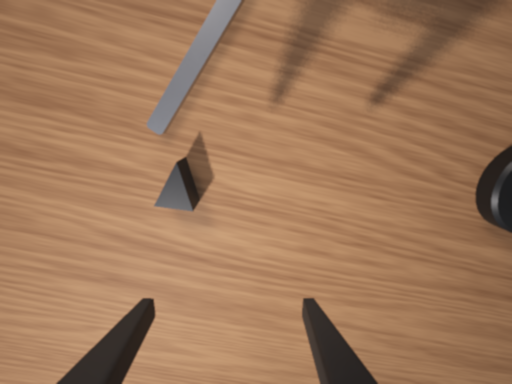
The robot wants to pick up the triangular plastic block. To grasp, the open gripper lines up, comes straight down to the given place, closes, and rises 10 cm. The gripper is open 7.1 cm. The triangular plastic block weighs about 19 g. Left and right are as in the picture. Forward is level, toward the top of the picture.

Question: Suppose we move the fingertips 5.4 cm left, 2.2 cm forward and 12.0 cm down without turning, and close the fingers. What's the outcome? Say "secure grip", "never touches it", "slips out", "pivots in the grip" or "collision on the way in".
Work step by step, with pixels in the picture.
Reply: Open fingertips: (142, 191) and (219, 192)
Their height above the table: 1.0 cm
Way in: clear.
The fingers overlap it by 2.1 cm from their tips.
Width at the pads: 2.9 cm
Once gripped, the pads press on it about 20° from head-on.
Weight: about 19 g
Center of mass: (179, 188), 0.5 cm horizontally from the middle of where it's gripped
The pads can hold that.
Answer: secure grip
